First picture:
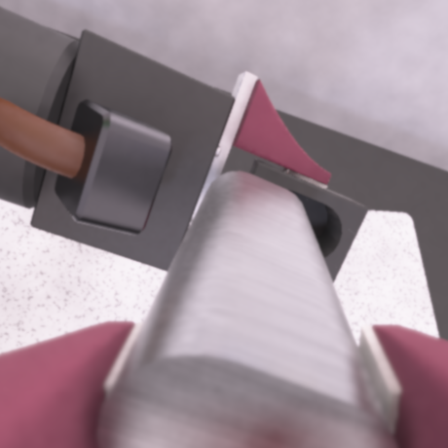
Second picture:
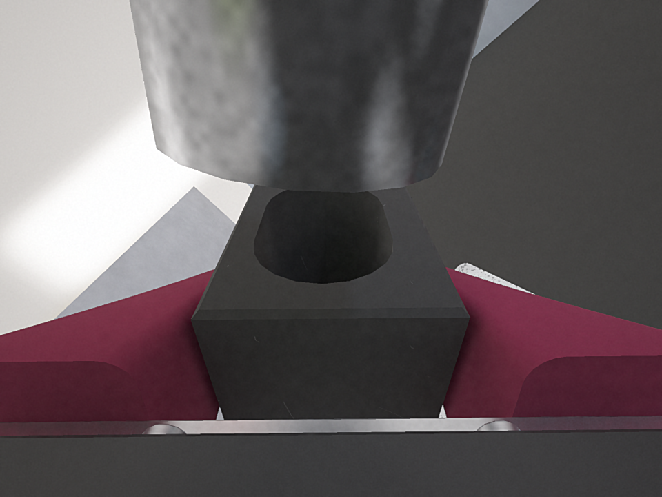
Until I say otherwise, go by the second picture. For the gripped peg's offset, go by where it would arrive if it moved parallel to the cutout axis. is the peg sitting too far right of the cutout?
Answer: no

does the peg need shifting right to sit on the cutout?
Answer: yes

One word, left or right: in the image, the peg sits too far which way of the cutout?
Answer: left

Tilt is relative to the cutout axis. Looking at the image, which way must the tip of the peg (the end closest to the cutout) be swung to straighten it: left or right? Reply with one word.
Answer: right

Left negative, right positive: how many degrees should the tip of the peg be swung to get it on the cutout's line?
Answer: 6°

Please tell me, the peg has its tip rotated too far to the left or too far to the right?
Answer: Too far to the left.

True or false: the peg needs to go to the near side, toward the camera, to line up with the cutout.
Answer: False

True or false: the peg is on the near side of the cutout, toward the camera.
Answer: True
